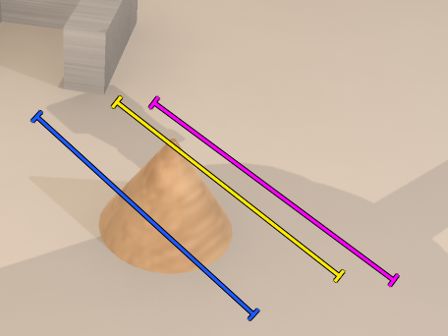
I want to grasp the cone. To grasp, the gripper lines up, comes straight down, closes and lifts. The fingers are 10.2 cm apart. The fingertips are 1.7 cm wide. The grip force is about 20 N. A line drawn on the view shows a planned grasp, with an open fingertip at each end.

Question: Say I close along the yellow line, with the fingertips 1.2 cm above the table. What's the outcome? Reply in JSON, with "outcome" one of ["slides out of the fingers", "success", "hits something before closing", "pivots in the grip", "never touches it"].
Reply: {"outcome": "slides out of the fingers"}
